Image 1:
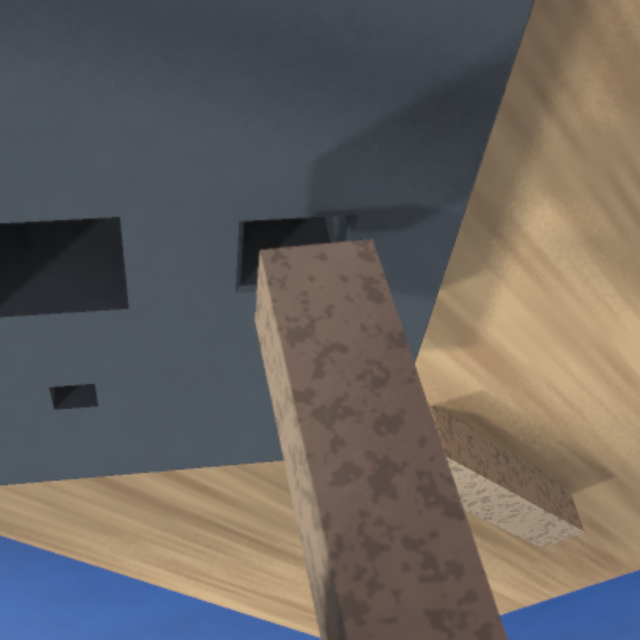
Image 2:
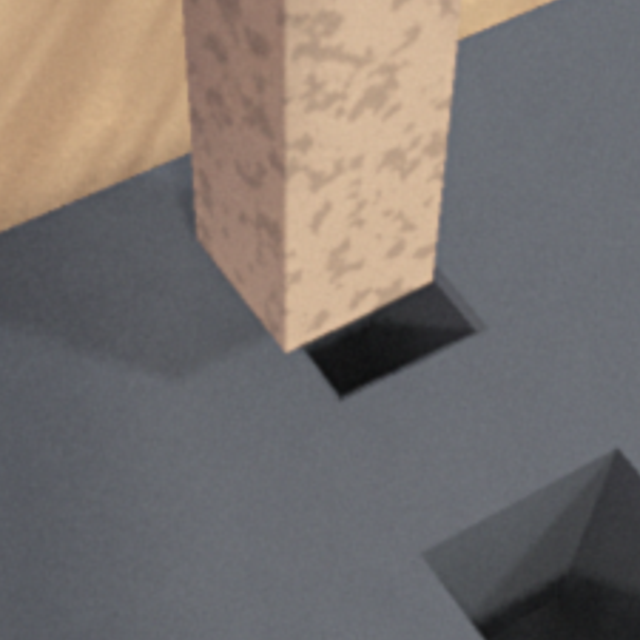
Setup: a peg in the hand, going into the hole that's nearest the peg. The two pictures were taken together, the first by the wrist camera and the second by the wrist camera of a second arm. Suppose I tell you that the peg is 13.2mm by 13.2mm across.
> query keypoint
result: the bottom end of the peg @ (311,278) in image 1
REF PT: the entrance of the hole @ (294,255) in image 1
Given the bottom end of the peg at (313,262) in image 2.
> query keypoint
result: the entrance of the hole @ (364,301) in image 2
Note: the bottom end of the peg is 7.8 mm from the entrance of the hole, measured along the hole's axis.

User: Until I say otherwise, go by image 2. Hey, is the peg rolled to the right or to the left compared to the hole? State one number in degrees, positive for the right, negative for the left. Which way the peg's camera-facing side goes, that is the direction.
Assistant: 0
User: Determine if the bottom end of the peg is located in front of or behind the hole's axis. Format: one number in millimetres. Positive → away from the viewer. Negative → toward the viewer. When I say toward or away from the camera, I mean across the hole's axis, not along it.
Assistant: -2.9
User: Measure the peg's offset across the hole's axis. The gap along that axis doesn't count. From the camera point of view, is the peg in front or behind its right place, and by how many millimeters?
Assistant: In front, 2.9 mm
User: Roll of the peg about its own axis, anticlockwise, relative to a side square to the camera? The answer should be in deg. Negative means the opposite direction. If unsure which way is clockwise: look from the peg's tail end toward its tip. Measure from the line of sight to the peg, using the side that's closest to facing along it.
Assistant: 33
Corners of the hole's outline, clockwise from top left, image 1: (244,224), (351,218), (339,283), (240,289)
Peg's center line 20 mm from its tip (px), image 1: (350,425)
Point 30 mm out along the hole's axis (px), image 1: (333,471)
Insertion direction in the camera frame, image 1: [-0.12, -0.75, 0.65]
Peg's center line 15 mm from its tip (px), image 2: (315,126)
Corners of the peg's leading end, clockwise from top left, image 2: (204,243), (336,182), (424,282), (287,350)
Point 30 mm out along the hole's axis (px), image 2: (405,35)
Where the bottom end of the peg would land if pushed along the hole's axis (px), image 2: (306,322)
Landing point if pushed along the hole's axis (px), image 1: (301,228)
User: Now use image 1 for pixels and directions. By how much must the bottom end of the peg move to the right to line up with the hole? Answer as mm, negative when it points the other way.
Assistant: -1.5
